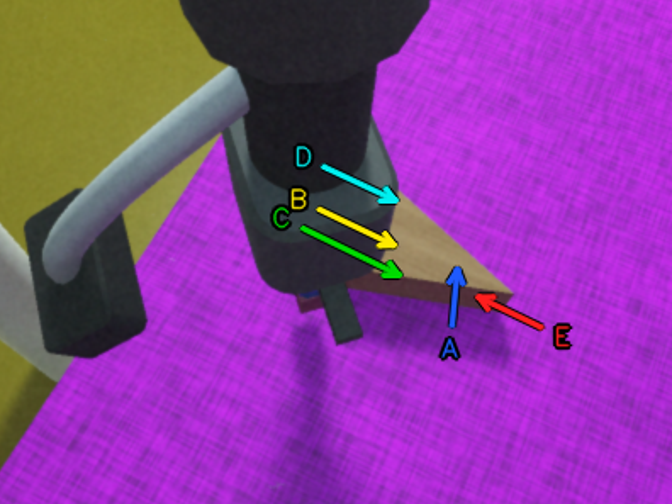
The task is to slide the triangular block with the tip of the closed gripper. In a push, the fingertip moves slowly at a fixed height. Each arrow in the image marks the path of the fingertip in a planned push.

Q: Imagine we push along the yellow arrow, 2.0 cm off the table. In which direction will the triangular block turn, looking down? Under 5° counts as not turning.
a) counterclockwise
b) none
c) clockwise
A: b
